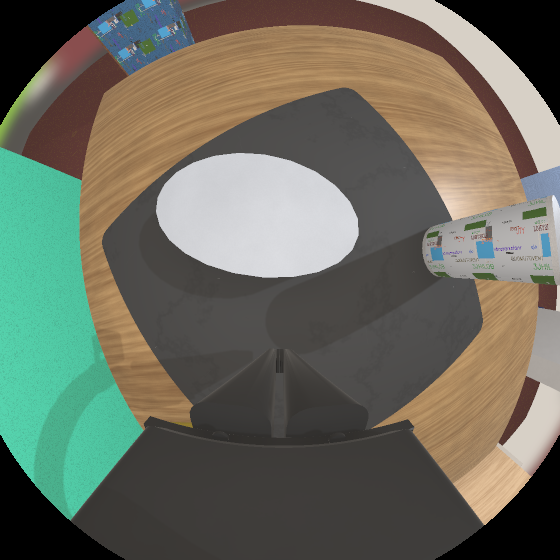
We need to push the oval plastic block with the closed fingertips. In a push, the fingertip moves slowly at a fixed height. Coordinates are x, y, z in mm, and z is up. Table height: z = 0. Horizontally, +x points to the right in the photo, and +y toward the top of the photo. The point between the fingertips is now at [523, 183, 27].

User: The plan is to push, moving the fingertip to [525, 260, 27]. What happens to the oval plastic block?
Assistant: It slides, and turns counterclockwise by about 10° (seen from above).
